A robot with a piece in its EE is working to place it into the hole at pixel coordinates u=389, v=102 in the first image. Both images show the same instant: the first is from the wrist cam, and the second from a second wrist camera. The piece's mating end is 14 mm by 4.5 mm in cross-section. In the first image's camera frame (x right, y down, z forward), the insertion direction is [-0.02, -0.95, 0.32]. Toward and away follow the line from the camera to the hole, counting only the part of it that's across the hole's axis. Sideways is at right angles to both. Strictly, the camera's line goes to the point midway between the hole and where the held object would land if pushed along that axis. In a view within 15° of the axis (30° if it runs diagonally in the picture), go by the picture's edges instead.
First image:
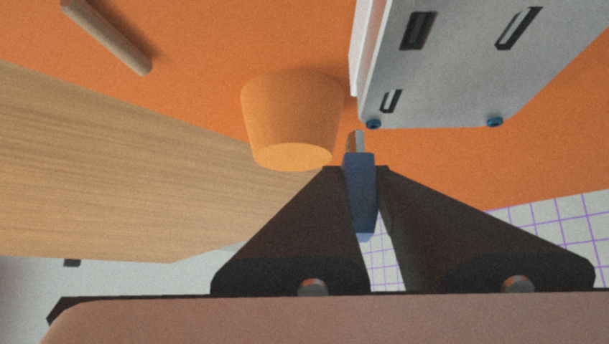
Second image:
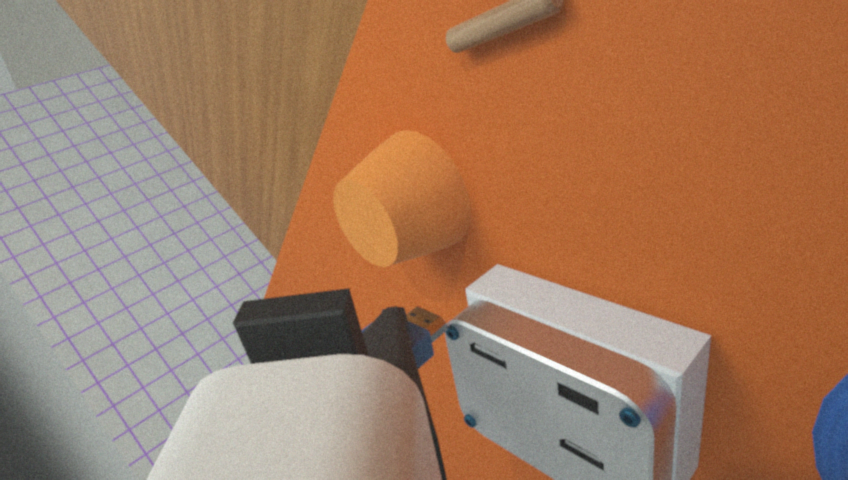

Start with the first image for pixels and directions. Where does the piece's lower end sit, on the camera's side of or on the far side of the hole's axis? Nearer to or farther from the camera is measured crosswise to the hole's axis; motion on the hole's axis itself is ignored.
far side

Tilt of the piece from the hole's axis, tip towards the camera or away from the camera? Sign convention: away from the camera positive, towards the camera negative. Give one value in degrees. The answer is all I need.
+2

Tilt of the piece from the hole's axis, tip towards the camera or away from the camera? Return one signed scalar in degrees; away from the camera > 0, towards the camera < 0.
+2

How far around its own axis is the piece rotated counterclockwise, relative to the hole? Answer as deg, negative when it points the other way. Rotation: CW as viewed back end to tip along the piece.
-2
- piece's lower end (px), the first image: (353, 139)
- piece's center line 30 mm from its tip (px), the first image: (358, 225)
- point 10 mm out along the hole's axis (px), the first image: (392, 132)
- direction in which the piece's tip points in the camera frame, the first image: [-0.01, -0.93, 0.36]
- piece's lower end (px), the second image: (430, 316)
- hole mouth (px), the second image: (487, 354)
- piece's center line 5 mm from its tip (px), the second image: (419, 324)
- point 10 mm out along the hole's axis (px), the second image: (465, 373)
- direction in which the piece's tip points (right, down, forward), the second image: [0.67, -0.47, 0.58]
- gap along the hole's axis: 3.2 mm
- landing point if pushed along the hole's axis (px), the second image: (437, 310)
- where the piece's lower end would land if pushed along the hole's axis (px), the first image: (353, 130)

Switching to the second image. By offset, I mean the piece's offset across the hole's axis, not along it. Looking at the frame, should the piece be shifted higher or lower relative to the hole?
Lower
